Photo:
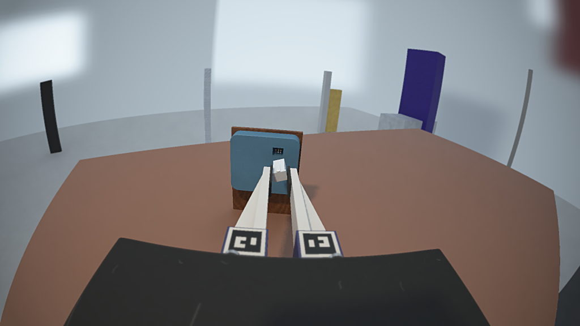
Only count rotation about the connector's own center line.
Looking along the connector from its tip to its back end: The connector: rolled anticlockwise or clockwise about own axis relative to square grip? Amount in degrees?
Clockwise, 16.5°
